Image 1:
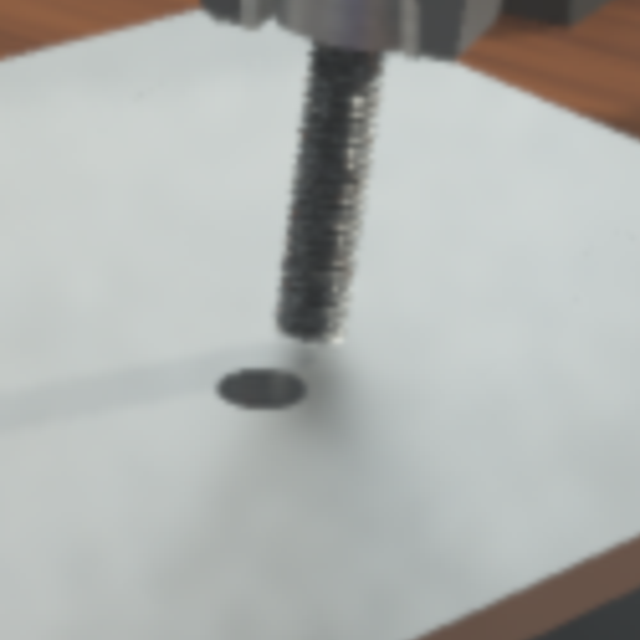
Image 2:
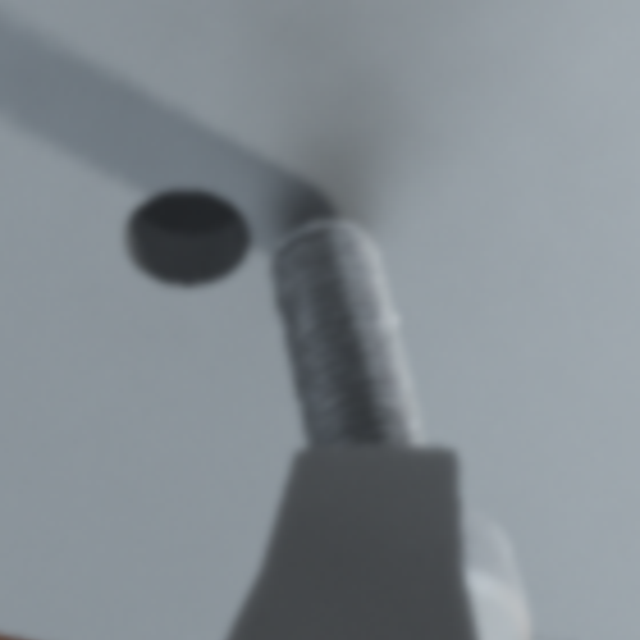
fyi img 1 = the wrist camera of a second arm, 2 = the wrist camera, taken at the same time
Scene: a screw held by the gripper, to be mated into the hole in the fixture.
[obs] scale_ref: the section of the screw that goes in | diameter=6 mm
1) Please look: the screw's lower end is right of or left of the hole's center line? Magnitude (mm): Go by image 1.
Right, 3.5 mm
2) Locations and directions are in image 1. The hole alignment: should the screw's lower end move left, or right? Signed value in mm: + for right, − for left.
-3.5
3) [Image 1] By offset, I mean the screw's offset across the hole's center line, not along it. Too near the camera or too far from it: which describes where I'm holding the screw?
Too far from it.
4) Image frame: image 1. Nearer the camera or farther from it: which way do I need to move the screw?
Nearer the camera.
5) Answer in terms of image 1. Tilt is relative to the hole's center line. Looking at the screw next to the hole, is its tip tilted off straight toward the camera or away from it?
Its tip is tilted off toward the camera.
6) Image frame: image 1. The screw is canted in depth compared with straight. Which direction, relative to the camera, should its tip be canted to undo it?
Away from the camera
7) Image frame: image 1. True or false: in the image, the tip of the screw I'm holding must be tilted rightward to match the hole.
True
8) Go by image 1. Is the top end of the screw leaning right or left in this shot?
Right.
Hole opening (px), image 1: [262, 388]
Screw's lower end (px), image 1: [309, 331]
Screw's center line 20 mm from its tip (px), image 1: [345, 76]
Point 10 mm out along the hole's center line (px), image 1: [263, 266]
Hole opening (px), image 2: [187, 238]
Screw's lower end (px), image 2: [322, 258]
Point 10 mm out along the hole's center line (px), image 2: [181, 361]
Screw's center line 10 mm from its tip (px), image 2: [352, 387]
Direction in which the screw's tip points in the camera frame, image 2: [-0.22, -0.62, 0.75]
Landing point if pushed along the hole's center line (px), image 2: [322, 238]
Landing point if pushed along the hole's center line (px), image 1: [308, 351]
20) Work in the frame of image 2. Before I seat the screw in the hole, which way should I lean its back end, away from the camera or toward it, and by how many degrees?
Toward the camera, by 2.4 degrees.
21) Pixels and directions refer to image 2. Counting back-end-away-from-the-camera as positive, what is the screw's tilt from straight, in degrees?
2.4 degrees
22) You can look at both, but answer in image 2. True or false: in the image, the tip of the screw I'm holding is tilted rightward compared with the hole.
False
